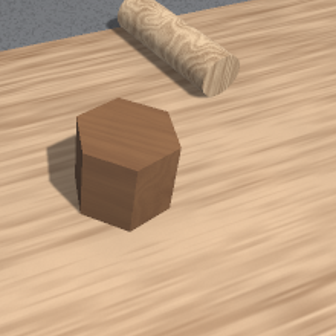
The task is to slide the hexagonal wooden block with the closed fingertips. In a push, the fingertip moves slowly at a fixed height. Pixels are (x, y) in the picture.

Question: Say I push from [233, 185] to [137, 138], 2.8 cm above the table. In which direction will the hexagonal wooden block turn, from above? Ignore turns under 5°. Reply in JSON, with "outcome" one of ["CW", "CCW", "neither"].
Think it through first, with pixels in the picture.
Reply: In the picture, it goes mostly left.
The center of mass is at [123, 163]. Projected to the push's height, it's at [125, 151].
The push's line passes above the center of mass.
Pushing left, above the center of mass, turns it counterclockwise.
Answer: {"outcome": "CCW"}
